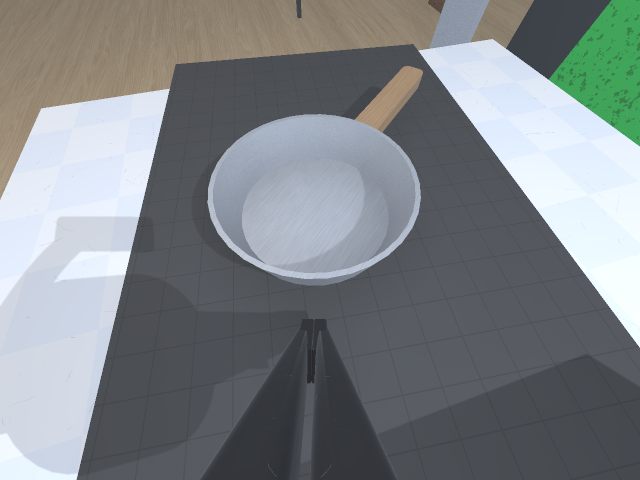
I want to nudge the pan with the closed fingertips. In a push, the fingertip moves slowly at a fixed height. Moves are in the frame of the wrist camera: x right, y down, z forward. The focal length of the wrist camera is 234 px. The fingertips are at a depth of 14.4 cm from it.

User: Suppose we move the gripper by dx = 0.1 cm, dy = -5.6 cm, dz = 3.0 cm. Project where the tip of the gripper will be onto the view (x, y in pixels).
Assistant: [316, 241]

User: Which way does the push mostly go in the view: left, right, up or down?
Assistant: up

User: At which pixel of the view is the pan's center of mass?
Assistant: [320, 195]

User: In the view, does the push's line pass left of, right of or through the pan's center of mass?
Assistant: Through it

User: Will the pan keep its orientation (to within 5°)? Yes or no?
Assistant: Yes
